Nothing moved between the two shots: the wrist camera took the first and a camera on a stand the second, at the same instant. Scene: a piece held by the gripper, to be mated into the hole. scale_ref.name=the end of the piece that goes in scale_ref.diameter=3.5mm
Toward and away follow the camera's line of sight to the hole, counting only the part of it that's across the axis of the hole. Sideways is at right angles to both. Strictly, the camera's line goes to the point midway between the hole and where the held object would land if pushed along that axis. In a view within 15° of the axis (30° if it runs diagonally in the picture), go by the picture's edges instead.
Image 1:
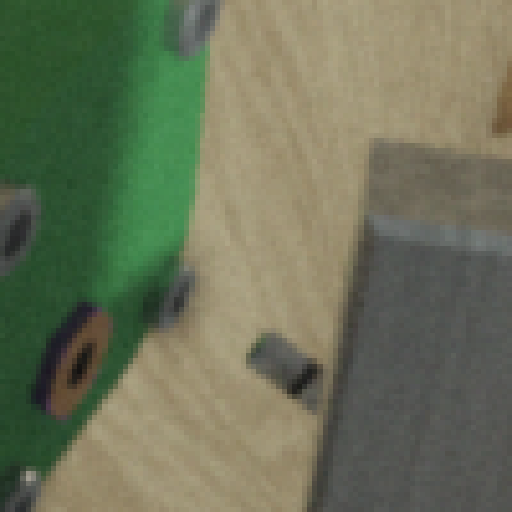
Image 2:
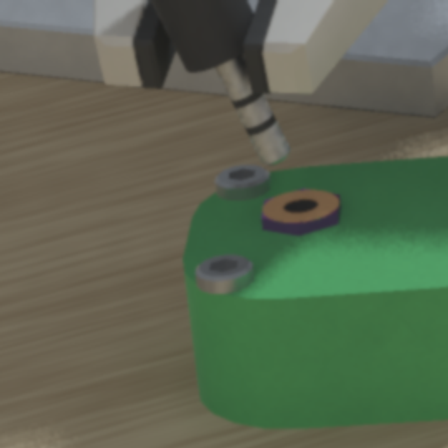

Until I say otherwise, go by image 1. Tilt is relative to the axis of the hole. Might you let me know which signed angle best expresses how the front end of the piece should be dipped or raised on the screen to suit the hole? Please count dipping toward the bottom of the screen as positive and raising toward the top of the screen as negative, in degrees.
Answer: +12.7°
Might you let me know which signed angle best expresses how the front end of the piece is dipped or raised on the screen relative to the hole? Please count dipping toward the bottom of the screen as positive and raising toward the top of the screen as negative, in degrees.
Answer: -12.7°
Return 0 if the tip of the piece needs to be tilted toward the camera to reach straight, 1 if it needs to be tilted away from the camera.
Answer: 1
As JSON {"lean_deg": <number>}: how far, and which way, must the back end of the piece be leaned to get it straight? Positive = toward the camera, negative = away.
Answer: {"lean_deg": 14.9}
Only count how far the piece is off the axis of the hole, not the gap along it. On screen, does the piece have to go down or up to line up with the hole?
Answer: Down
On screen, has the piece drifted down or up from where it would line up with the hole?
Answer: Up
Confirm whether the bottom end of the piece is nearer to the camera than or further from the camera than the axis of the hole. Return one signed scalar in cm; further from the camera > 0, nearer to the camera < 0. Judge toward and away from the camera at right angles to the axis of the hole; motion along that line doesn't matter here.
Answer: 0.65
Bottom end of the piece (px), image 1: [254, 343]
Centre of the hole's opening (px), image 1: [80, 364]
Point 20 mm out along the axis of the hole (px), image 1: [319, 475]
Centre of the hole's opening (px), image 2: [300, 206]
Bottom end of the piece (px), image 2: [278, 159]
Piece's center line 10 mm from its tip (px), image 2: [239, 82]
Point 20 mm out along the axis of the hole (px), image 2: [283, 42]
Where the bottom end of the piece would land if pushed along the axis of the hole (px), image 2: [286, 241]
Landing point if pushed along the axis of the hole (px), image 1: [142, 292]
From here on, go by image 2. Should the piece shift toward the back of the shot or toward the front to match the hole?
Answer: Toward the back
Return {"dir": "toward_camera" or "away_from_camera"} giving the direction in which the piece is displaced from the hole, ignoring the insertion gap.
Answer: {"dir": "toward_camera"}
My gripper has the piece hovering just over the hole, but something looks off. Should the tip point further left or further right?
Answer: Further left.
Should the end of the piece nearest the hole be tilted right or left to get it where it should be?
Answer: left
